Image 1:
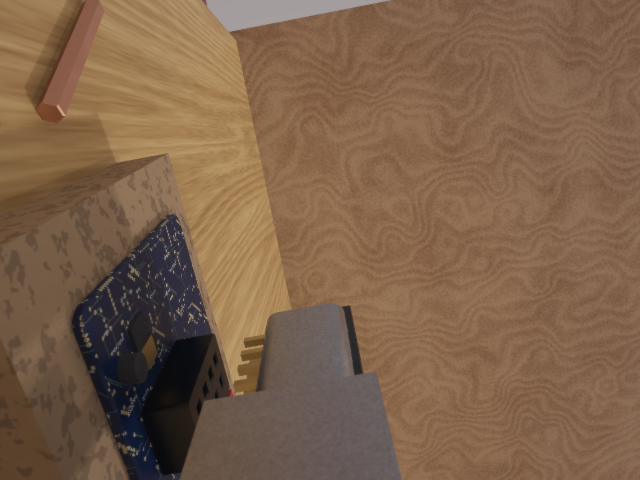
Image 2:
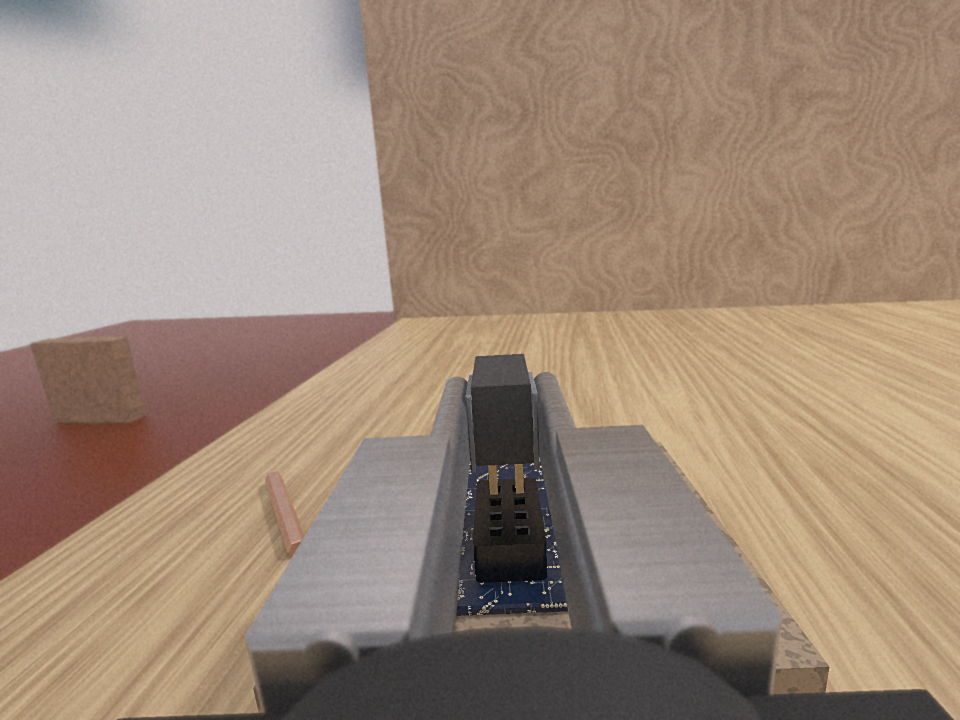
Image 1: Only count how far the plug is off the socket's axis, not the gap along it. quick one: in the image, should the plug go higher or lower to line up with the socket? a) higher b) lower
b
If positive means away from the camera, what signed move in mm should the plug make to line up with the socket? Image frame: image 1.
-6.5 mm
